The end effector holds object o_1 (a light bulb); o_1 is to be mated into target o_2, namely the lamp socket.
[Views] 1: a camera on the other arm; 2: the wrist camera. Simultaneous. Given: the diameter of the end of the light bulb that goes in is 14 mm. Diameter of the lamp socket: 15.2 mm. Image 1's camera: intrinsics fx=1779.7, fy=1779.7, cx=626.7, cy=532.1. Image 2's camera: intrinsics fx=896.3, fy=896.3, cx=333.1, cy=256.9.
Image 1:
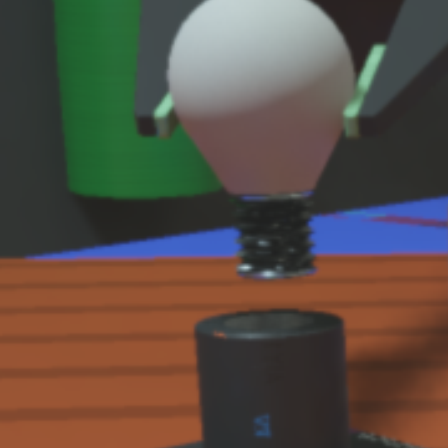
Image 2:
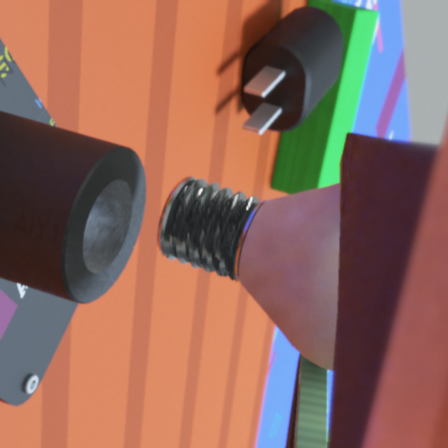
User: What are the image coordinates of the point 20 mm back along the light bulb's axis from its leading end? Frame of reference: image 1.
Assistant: [268, 153]

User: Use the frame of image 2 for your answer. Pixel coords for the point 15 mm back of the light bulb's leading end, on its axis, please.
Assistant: [263, 244]

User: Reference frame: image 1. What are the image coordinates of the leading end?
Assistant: [277, 274]

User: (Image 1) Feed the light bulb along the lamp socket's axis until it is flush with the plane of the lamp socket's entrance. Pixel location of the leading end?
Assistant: [280, 326]

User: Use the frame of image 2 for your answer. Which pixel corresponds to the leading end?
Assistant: [176, 216]

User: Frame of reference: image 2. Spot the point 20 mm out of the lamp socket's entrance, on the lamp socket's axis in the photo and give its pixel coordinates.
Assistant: [226, 262]

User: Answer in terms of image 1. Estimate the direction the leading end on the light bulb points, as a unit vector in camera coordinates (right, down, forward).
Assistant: [0.02, 0.96, 0.28]

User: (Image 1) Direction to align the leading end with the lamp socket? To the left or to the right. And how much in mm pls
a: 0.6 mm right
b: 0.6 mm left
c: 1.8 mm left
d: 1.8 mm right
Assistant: c

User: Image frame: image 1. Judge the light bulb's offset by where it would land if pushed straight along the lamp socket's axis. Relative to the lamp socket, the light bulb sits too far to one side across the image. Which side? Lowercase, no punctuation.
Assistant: right

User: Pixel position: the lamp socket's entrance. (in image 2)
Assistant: [108, 226]

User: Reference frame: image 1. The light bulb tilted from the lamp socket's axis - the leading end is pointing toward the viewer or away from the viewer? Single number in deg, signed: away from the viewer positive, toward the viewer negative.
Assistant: -1.3

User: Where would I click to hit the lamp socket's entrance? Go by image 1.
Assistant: [269, 321]

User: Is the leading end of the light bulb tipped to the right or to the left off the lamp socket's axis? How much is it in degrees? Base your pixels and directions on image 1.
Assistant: 1.0 degrees right

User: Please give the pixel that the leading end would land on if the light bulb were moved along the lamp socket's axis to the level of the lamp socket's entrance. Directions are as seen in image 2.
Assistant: [125, 201]

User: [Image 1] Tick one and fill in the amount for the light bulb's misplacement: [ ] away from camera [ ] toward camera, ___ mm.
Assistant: Toward camera, 5.4 mm

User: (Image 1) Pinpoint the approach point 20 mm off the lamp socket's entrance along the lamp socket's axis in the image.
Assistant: [262, 204]

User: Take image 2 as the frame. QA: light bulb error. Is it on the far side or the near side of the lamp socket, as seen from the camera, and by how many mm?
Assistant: Far side, 3.4 mm

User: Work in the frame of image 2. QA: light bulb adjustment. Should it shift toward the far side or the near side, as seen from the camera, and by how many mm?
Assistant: Near side, 3.4 mm
